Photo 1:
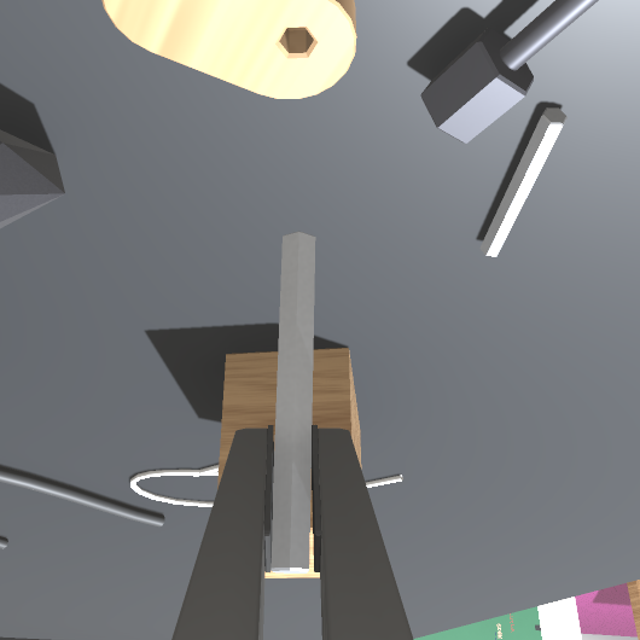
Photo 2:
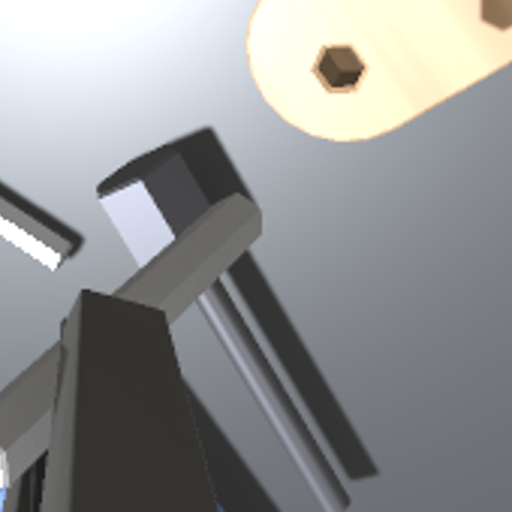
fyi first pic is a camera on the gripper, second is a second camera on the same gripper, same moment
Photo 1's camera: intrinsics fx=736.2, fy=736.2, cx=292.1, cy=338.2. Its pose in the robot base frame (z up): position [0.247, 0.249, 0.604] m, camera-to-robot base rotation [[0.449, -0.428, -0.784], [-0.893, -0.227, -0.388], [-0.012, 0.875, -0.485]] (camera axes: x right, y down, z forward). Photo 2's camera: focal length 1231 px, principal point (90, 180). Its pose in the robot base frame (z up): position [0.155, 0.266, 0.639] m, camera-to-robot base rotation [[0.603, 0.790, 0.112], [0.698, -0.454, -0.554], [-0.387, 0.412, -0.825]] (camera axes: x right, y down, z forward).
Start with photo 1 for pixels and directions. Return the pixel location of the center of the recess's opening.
(296, 42)
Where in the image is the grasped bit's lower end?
(299, 239)
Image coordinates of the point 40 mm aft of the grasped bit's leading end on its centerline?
(290, 556)
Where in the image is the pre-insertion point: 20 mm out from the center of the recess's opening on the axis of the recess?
(295, 138)
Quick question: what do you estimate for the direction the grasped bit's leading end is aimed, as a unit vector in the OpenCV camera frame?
[0.03, -0.93, 0.37]
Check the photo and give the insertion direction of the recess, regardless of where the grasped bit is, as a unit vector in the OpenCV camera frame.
[0.01, -0.87, 0.48]
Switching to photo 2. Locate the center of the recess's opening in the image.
(339, 68)
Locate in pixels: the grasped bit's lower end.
(240, 217)
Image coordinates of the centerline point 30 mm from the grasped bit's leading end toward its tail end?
(70, 375)
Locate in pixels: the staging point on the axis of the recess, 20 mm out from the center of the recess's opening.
(295, 136)
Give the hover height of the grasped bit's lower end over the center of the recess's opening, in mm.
37.5 mm
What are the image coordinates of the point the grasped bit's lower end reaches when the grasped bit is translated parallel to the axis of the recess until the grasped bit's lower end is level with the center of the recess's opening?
(335, 72)
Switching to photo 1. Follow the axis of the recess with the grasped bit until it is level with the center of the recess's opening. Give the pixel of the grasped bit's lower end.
(300, 44)
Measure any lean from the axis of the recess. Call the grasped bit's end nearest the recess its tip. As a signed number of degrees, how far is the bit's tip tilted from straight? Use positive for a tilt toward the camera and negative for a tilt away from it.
+7°
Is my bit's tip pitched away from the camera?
No.
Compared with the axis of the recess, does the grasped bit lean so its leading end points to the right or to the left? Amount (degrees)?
right, 1°
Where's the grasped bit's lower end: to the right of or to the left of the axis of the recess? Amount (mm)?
right, 0.7 mm
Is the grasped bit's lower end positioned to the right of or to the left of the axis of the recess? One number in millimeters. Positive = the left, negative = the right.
-0.7
